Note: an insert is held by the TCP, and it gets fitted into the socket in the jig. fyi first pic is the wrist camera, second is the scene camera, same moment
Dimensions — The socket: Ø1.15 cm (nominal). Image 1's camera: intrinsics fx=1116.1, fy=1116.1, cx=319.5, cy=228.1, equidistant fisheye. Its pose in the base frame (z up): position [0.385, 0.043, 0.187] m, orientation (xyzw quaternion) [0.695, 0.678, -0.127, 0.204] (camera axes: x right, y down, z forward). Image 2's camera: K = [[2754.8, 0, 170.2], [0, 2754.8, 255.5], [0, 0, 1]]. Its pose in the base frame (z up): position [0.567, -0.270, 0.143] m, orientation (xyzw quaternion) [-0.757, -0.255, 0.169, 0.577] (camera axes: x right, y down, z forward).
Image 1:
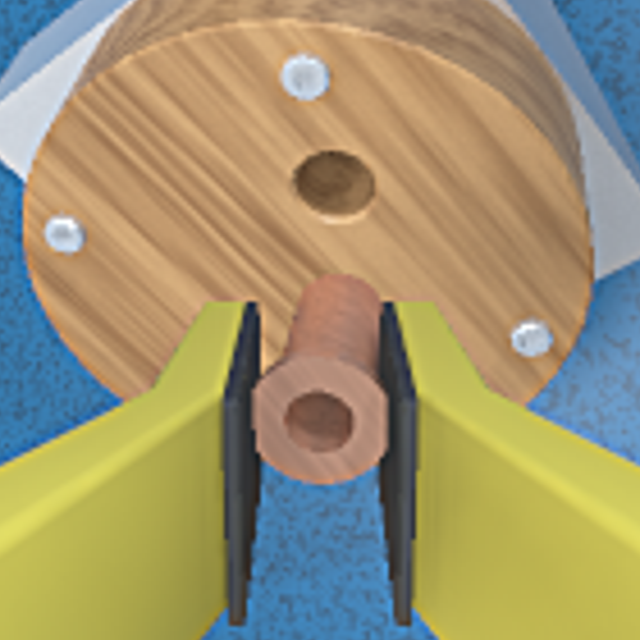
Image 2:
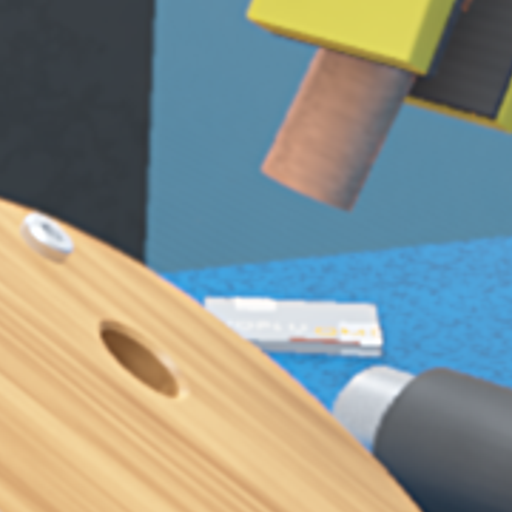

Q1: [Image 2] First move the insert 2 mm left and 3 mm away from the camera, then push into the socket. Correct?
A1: Not yet. That move goes the wrong way. Swing the insert's rear end 15° right and 12° towards the camera, pivoting on its tip. Move the insert 2 mm left and 3 mm towards the camera. Then guide it straight in.
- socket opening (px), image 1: [334, 188]
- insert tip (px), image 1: [340, 314]
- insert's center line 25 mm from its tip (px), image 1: [321, 410]
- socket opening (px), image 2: [143, 359]
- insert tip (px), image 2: [306, 191]
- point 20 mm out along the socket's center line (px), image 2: [252, 229]
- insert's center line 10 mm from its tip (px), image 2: [344, 109]
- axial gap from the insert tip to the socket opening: 27 mm
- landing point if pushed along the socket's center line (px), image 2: [161, 362]
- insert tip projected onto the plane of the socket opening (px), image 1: [358, 189]
